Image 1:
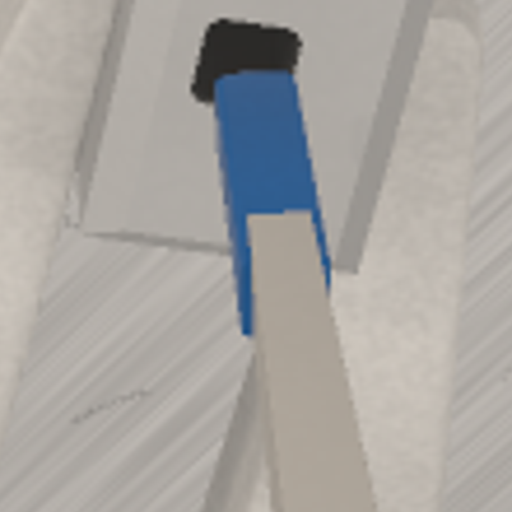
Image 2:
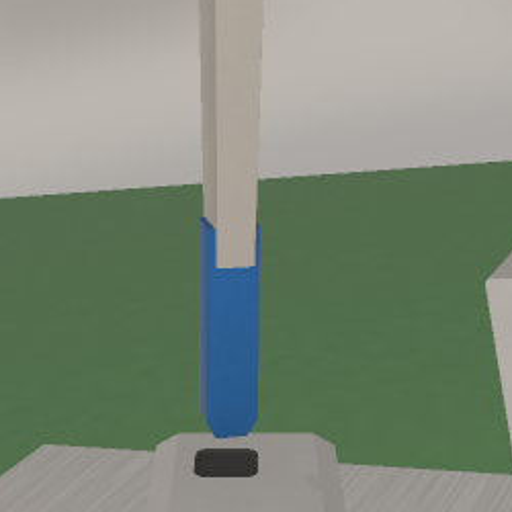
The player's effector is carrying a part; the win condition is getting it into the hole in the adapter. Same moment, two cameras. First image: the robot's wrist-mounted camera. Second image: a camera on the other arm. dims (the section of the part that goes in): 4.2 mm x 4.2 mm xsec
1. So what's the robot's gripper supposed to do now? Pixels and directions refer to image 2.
Roll the part 14° clockwise, as seen from its tail end. Then guide it straight in.
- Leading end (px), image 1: [253, 95]
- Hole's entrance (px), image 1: [246, 66]
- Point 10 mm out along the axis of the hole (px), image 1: [261, 170]
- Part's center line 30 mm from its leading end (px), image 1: [314, 475]
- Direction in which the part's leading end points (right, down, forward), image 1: [-0.11, -0.38, 0.92]
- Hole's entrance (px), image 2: [226, 462]
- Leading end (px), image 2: [228, 430]
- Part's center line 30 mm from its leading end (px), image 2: [229, 65]
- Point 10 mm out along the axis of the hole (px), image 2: [225, 347]
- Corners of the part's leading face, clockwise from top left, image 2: [208, 425], [240, 422], [248, 435], [215, 439]
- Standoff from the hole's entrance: 2.8 mm
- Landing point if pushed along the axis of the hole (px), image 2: [228, 462]
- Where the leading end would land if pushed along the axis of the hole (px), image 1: [249, 67]
